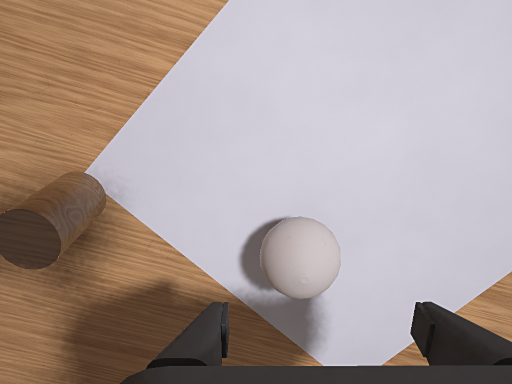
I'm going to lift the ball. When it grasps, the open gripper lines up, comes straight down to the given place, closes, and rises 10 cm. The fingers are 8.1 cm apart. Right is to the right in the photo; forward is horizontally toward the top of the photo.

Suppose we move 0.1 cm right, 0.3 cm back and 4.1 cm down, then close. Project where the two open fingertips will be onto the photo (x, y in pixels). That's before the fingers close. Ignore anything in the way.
(235, 273) and (383, 273)

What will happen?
It slips out of the fingers as they lift.

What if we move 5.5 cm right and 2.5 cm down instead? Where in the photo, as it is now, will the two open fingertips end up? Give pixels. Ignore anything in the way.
(341, 284) and (501, 284)
